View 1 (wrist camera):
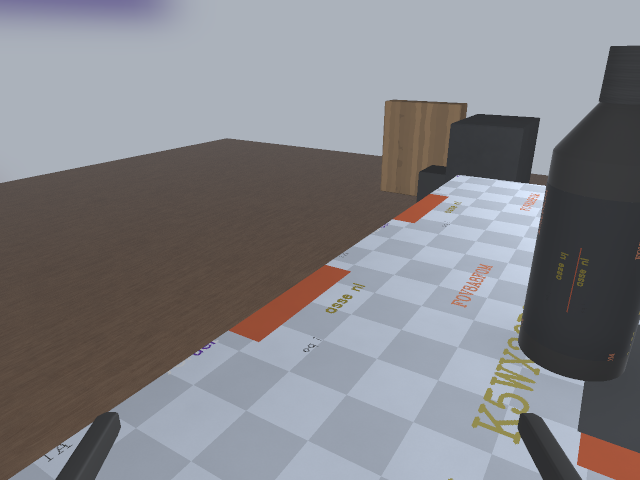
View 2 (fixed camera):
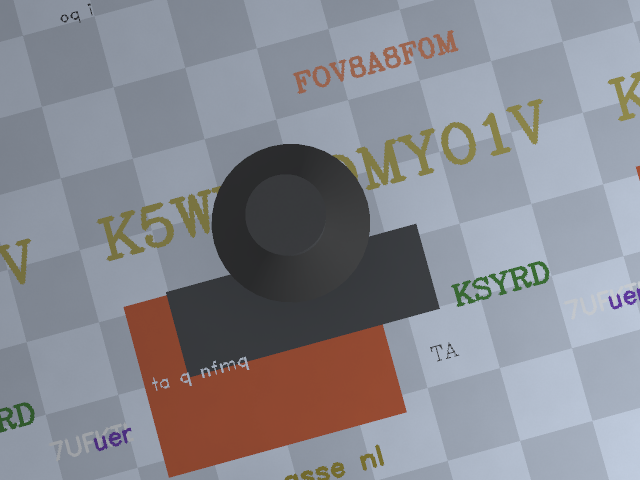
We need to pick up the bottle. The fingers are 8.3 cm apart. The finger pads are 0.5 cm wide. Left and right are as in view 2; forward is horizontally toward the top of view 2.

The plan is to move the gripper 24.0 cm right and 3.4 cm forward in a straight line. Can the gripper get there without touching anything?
No
